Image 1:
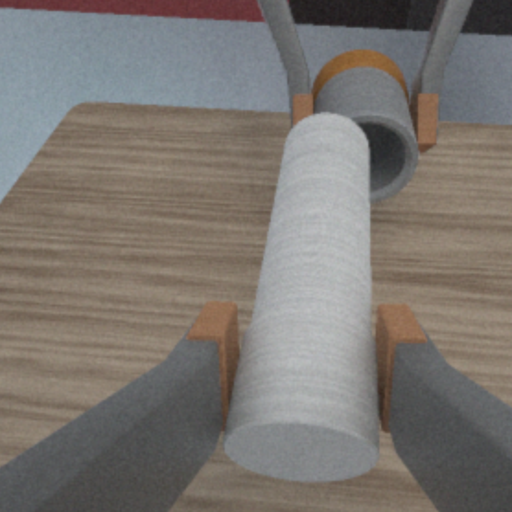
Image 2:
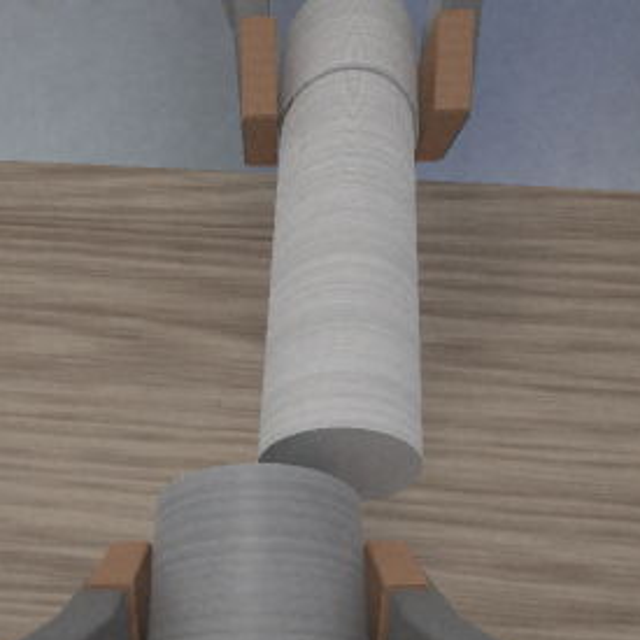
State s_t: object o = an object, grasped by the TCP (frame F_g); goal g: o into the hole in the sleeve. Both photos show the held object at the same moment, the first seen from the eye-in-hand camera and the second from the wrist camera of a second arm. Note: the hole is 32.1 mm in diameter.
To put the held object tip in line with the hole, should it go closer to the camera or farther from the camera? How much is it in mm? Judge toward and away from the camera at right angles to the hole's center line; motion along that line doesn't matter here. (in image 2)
7.0 mm farther
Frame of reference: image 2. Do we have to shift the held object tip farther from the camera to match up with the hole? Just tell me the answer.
Yes
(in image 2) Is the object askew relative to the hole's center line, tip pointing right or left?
Left
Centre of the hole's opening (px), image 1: (365, 163)
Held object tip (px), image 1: (326, 152)
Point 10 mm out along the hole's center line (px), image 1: (367, 178)
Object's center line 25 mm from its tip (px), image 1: (322, 193)
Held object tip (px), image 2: (338, 470)
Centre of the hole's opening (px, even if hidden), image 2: (258, 509)
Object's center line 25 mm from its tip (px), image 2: (341, 362)
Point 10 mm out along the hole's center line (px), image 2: (258, 465)
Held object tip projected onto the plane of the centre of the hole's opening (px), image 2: (339, 492)
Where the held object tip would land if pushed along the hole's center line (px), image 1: (326, 145)
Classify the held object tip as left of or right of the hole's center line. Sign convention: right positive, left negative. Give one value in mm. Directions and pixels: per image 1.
-14.7
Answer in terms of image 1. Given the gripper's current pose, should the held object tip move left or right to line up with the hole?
Right
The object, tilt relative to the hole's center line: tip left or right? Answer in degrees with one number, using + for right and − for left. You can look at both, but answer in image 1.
+4
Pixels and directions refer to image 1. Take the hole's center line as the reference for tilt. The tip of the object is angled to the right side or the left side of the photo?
It is angled to the right side.
